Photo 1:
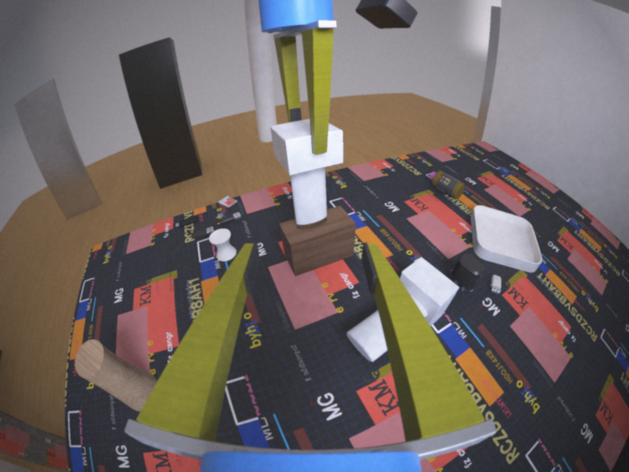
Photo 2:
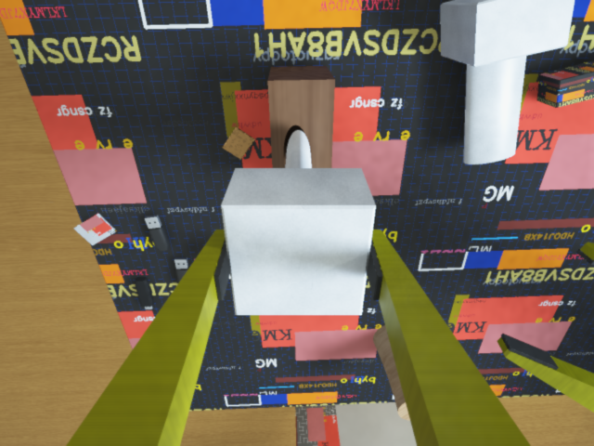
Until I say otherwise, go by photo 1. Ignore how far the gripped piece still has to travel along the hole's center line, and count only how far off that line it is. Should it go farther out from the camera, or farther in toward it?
Farther out from the camera, 2 mm.

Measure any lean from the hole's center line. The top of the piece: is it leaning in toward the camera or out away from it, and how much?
Out away from the camera, 2 degrees

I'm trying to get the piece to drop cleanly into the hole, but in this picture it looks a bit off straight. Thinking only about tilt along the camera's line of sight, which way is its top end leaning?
Away from the camera
